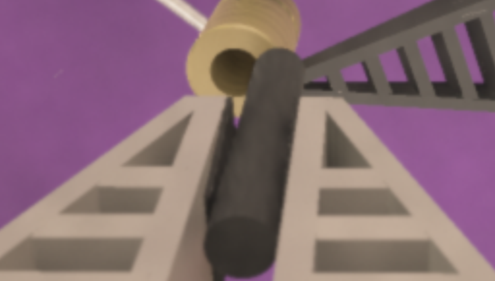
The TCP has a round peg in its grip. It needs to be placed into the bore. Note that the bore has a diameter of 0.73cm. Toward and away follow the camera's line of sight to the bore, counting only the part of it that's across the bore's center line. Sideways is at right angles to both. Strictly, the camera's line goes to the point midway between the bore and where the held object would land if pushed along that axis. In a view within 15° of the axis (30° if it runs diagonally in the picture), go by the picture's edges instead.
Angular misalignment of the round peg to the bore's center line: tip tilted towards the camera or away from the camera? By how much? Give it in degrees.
towards, 0.9°
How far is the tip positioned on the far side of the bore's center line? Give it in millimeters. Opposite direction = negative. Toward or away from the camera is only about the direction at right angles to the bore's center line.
-3
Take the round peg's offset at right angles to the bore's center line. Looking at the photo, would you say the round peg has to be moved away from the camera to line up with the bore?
Yes
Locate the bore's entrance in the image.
(235, 72)
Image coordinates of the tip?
(279, 71)
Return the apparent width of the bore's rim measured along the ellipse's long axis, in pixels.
53 px
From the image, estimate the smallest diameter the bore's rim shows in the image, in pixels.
48 px
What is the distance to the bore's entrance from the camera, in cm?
12.9 cm
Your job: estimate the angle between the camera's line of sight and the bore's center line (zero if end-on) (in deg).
22.8°
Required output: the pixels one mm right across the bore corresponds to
7.2
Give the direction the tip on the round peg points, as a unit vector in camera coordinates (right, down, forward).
[-0.02, -0.41, 0.91]
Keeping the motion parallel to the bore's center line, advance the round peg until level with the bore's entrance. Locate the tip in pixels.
(281, 66)
